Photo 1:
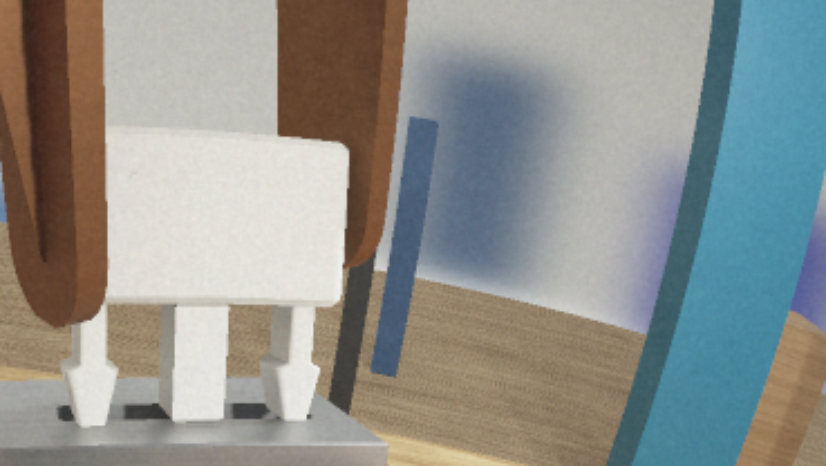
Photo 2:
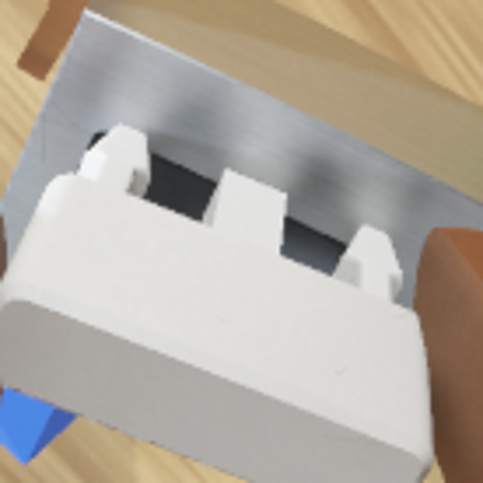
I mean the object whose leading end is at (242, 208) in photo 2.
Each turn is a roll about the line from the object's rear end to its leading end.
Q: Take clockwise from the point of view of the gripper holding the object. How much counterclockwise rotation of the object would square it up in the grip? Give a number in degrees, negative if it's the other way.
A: 18.7
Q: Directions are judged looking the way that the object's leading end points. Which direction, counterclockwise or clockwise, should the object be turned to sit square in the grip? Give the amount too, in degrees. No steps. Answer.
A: 18.7° counterclockwise
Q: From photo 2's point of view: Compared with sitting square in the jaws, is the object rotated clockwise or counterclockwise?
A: Clockwise
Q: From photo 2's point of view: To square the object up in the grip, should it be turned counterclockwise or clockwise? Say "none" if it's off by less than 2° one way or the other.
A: Counterclockwise
